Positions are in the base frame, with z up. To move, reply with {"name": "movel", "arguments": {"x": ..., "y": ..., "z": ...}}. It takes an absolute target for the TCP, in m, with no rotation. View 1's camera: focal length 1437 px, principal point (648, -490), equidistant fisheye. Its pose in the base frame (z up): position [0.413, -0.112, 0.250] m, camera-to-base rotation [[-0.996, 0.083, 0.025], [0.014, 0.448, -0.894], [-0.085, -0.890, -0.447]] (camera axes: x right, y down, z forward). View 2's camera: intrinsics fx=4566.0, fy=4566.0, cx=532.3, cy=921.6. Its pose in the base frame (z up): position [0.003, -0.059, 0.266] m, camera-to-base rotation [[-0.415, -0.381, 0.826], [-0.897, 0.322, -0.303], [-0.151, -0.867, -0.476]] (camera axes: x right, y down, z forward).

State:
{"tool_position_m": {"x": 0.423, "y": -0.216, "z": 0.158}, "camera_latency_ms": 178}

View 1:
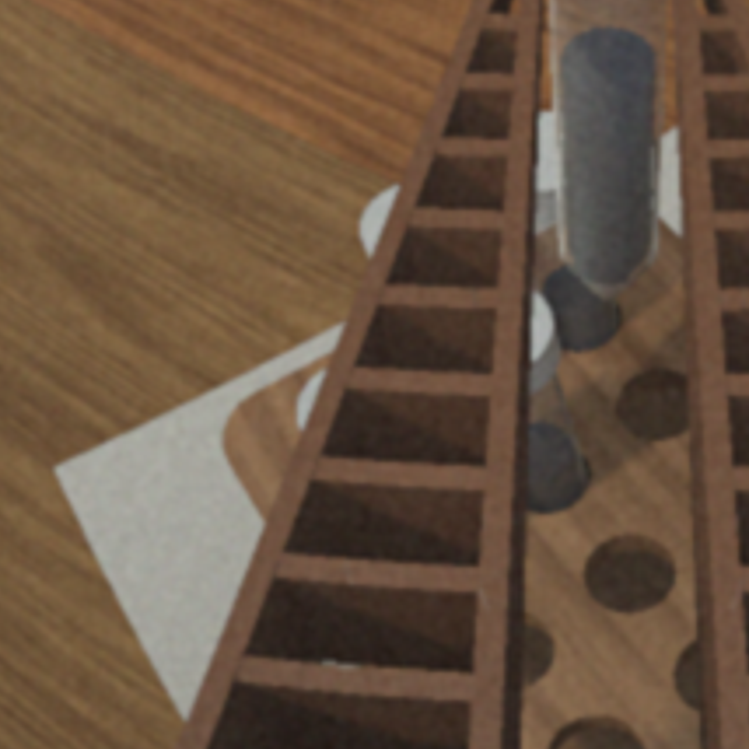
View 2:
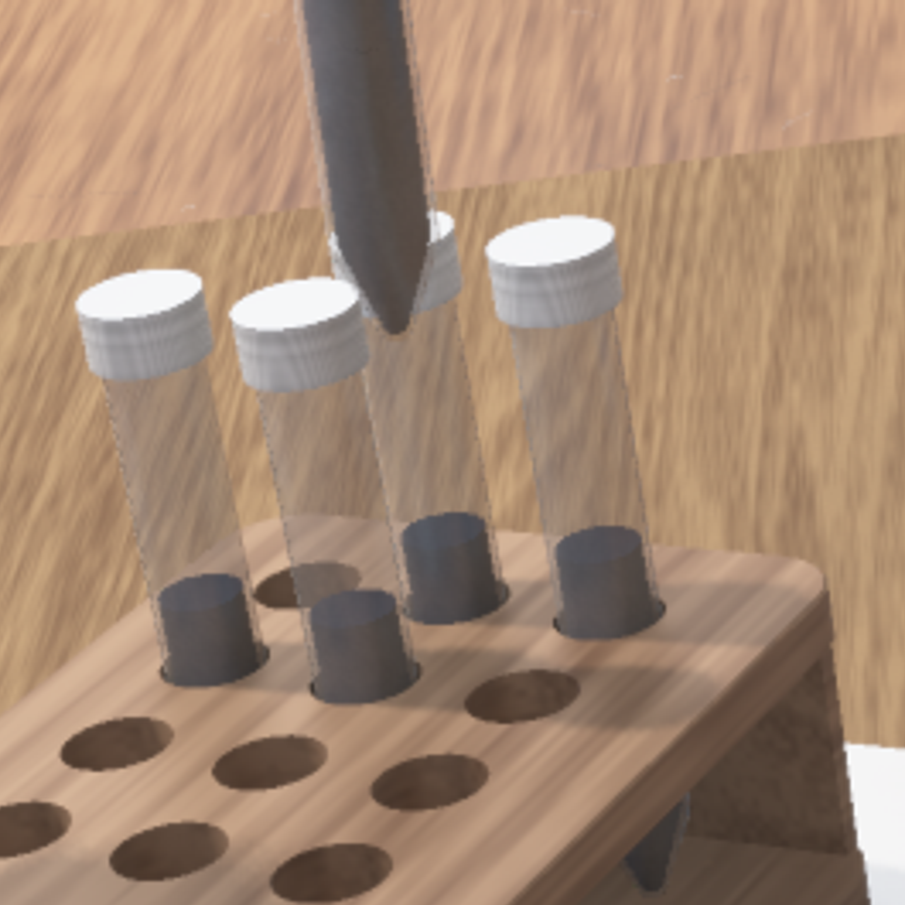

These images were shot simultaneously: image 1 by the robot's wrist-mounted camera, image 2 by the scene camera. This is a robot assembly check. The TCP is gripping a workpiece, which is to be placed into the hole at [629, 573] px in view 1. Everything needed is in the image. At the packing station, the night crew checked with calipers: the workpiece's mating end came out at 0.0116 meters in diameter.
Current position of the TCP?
{"x": 0.423, "y": -0.216, "z": 0.158}

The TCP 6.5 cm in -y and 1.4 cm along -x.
{"name": "movel", "arguments": {"x": 0.409, "y": -0.281, "z": 0.158}}

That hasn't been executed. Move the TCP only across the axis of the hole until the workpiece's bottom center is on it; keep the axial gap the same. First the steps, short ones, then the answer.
Now at {"x": 0.423, "y": -0.216, "z": 0.158}
Move by {"x": 0.002, "y": 0.022, "z": 0.000}
x: 0.423 + 0.002 = 0.425
y: -0.216 + 0.022 = -0.194
z: 0.158 + 0.000 = 0.158
Final answer: {"name": "movel", "arguments": {"x": 0.425, "y": -0.194, "z": 0.158}}
